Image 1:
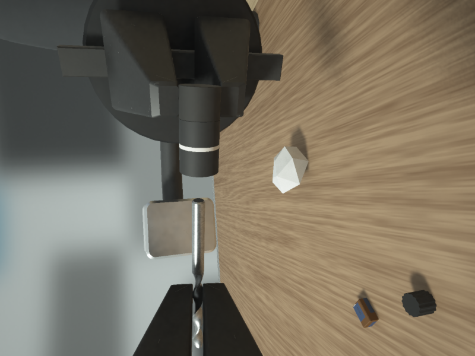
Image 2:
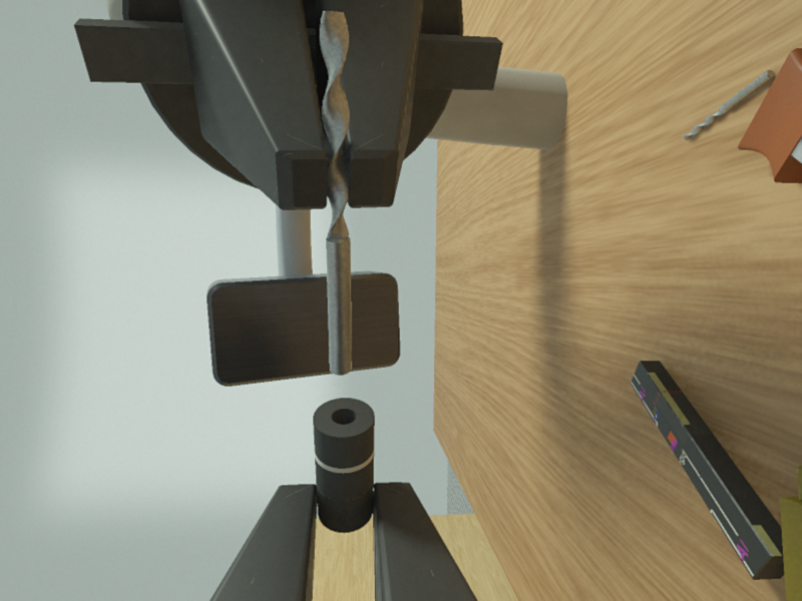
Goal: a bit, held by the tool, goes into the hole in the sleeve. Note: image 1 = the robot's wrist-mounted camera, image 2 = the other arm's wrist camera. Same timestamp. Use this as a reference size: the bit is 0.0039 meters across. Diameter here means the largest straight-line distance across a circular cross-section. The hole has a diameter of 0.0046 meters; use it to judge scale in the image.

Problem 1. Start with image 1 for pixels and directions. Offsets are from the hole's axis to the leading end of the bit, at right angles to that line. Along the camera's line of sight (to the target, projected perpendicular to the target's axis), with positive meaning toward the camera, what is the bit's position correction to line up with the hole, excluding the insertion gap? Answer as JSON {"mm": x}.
{"mm": -3}
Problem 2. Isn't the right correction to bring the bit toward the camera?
No
